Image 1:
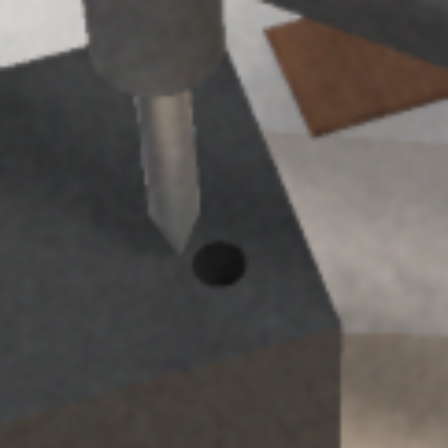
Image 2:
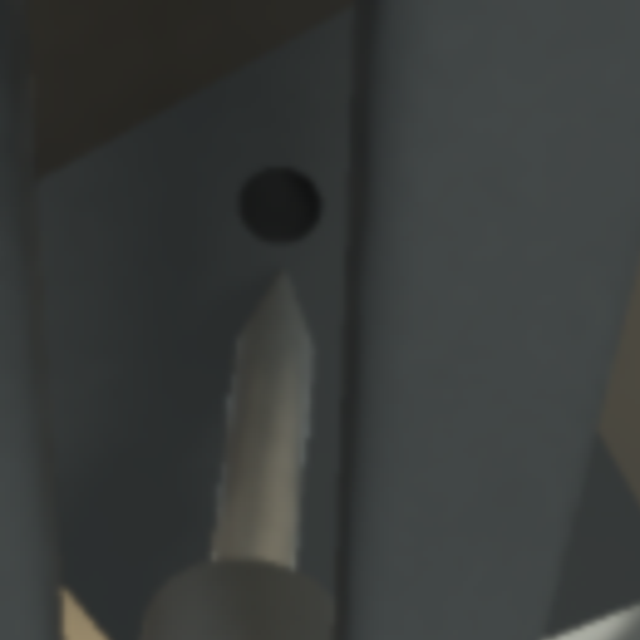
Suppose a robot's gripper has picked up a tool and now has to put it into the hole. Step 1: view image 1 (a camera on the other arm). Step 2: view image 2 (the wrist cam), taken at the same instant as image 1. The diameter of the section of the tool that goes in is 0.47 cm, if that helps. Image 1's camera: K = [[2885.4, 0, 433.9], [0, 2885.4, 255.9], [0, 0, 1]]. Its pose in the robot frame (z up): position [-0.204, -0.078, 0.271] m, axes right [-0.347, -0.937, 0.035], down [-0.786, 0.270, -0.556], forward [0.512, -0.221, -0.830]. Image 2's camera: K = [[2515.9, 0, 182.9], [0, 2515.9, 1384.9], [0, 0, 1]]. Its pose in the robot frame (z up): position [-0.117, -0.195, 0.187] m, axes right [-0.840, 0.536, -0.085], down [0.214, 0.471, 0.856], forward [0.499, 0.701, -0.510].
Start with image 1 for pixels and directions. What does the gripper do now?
Shift the tool 3.7 mm right and 0.8 mm closer to the camera. Then push it straight in.
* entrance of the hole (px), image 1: [219, 264]
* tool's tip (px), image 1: [179, 250]
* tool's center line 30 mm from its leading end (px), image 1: [158, 50]
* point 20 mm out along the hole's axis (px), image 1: [213, 137]
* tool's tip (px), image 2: [282, 276]
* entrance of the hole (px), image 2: [280, 206]
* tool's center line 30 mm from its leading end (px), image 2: [247, 625]
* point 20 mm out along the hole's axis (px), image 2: [256, 423]
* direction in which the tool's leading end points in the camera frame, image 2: [0.08, -0.87, 0.49]
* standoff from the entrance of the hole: 1.5 mm
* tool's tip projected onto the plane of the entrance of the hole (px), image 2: [283, 261]
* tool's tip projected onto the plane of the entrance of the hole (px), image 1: [179, 259]
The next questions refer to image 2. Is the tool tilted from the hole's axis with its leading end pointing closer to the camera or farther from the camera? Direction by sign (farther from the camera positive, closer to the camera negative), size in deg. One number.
-1
